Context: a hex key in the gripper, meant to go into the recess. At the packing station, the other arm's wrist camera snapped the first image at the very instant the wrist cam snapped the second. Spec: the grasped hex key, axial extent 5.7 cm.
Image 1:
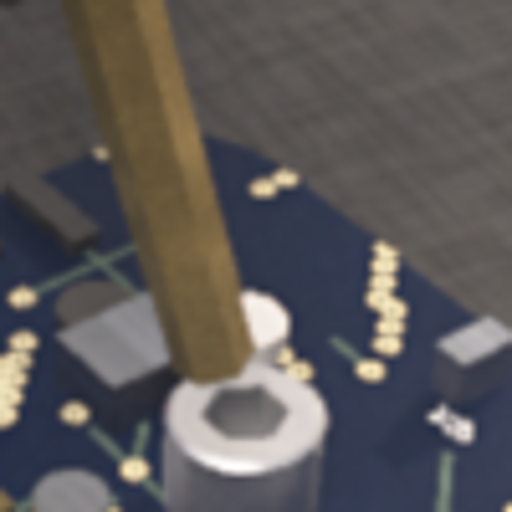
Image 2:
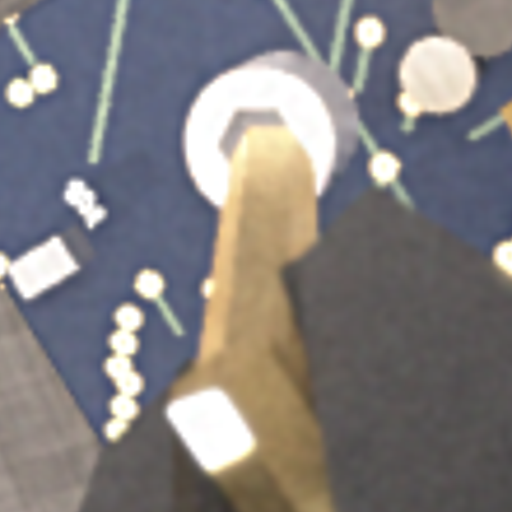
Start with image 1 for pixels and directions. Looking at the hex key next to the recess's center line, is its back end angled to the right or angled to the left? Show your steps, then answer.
Leading end at (215, 363)
30 mm back along its center line: (122, 38)
If it were straight, that would be at (233, 31)
The difference has a component of 110.6 px to the left
At about 14.61 px/mm, that's 110.6 / 14.61 = 7.6 mm
Its back end leans asin(7.6 / 30) = 15° that way, so its leading end points to the right
So: left

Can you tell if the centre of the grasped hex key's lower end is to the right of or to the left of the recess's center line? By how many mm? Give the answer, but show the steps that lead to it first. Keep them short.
Leading end at (215, 363), recess at (245, 412)
Gap along the axis ≈ 4.9 mm
Pushed straight in, it lands at (213, 410)
Its miss has a component of 32.2 px to the left
Scale that way ≈ 12.85 px/mm
Offset = 32.2 / 12.85 = 2.5 mm
So: left, 2.5 mm
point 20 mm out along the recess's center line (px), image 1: (258, 208)
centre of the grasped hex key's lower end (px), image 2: (271, 163)
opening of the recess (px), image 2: (258, 145)
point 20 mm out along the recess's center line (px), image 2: (180, 200)
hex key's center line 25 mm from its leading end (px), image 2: (266, 257)
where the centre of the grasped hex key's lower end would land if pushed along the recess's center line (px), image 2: (288, 150)
